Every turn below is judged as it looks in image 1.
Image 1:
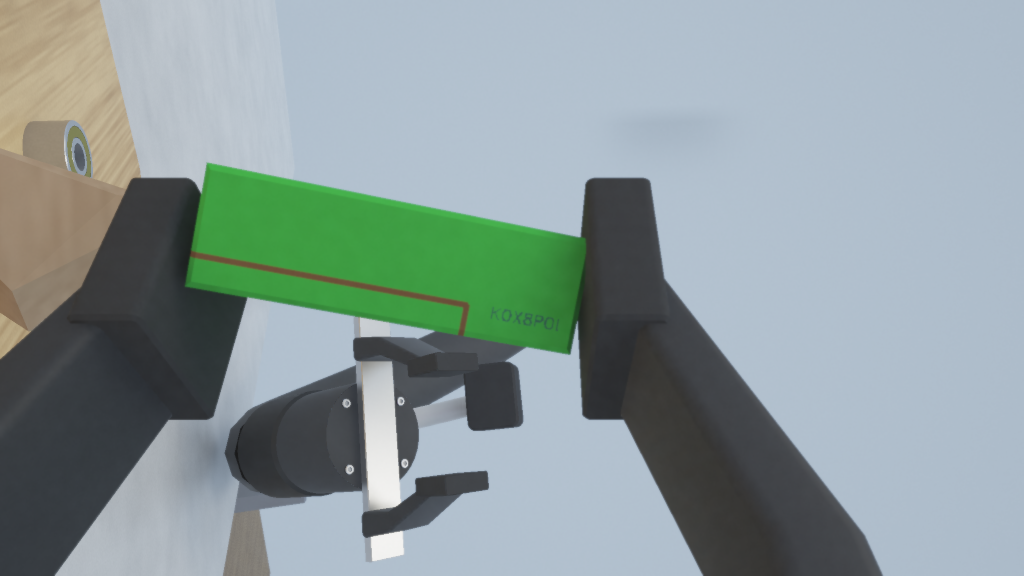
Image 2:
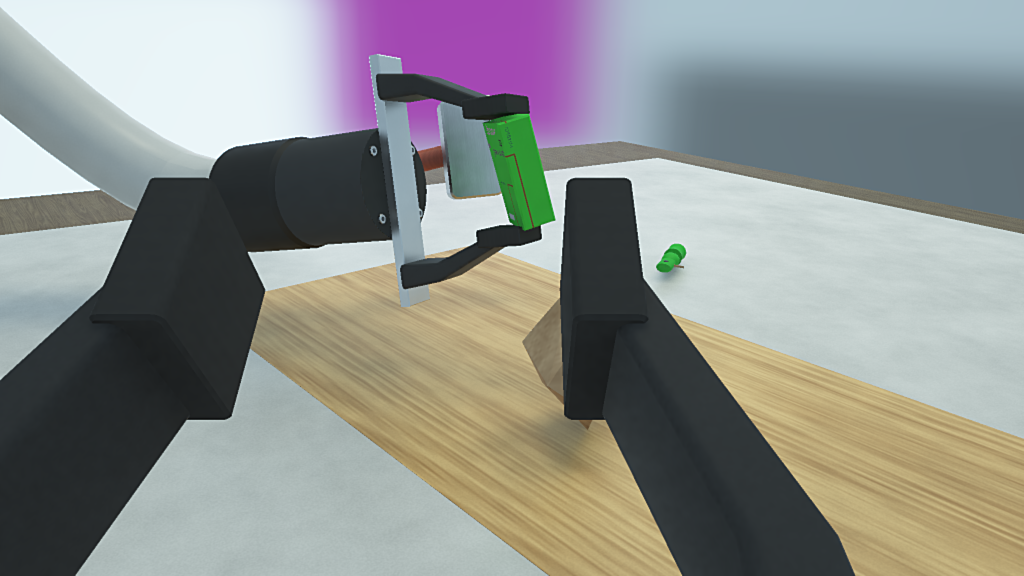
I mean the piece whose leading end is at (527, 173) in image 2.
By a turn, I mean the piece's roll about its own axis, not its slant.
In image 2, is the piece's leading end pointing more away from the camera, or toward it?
toward

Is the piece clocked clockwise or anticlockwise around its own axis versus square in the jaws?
clockwise

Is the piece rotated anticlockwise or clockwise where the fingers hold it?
clockwise
